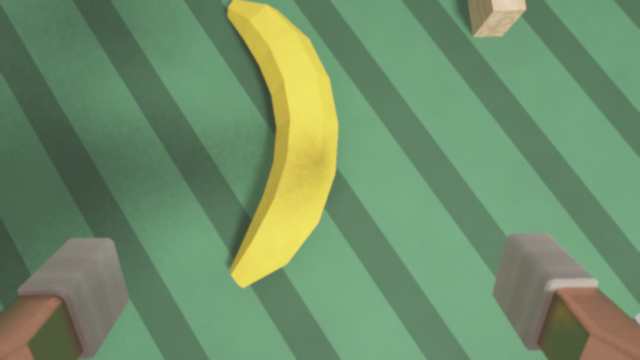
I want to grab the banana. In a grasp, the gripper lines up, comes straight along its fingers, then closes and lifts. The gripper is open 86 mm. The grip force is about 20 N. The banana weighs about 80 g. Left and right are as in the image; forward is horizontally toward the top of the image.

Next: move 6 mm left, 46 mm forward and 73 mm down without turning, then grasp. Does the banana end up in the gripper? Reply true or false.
false

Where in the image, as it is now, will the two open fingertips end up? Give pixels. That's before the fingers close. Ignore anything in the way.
[202, 153] and [395, 152]

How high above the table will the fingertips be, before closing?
38 mm

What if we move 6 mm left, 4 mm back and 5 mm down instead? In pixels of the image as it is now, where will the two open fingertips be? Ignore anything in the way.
[104, 284] and [463, 279]

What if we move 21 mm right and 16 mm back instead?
[213, 343] and [596, 336]

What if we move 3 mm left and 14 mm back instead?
[104, 335] and [491, 328]

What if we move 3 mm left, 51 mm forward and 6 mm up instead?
[118, 48] and [482, 48]

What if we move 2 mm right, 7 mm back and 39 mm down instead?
[186, 286] and [447, 282]
